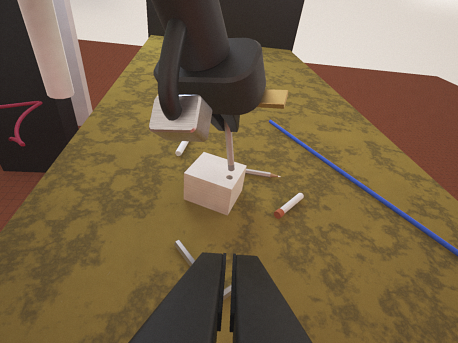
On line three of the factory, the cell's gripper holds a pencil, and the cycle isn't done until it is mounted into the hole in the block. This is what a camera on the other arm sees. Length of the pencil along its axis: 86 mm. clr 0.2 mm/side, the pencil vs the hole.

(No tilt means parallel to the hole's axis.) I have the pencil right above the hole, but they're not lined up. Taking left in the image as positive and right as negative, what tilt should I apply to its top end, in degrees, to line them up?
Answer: -11°
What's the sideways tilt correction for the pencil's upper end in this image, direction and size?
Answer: Right, 11°
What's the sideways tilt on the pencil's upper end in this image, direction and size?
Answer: Left, 11°
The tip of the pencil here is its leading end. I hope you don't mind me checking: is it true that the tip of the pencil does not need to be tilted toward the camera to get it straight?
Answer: Yes
